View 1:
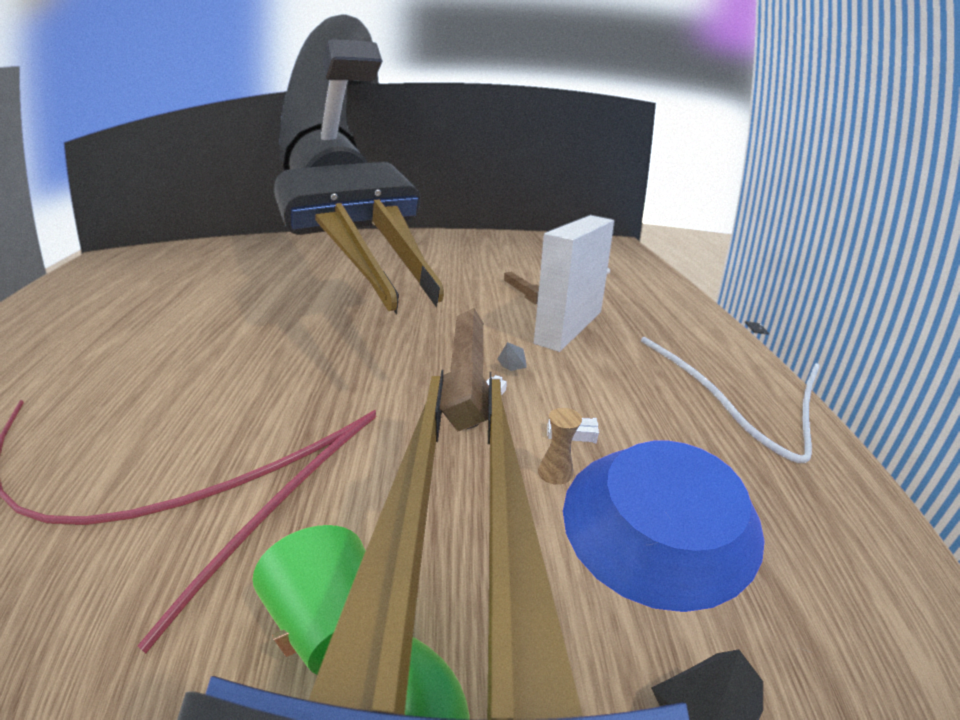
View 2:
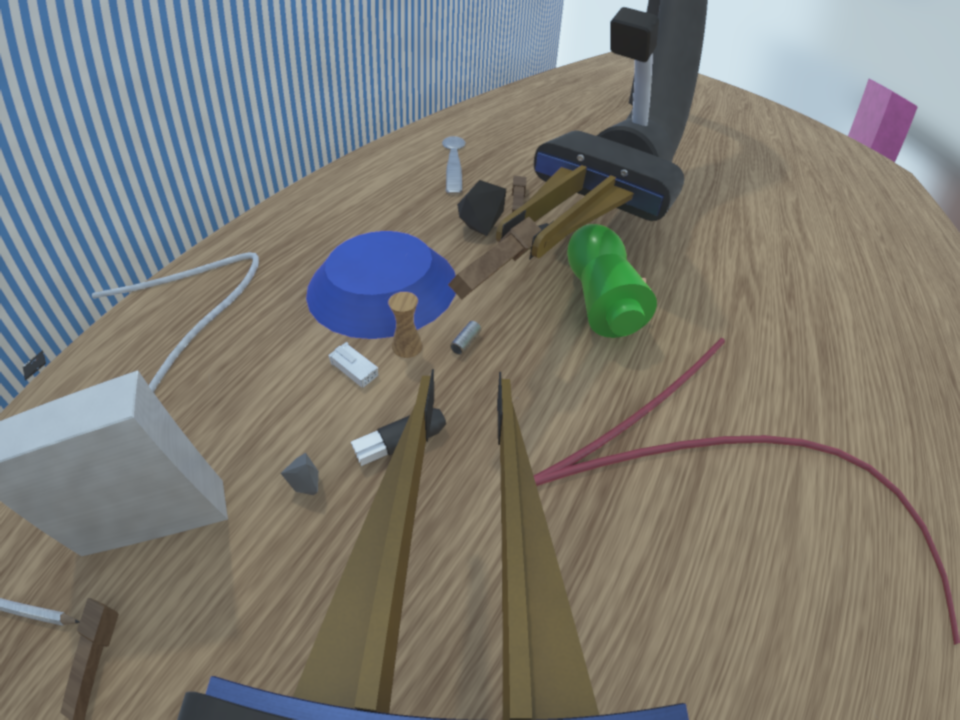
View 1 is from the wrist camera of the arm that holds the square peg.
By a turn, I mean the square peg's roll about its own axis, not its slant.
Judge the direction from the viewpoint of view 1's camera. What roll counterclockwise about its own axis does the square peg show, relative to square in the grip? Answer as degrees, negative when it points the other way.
31
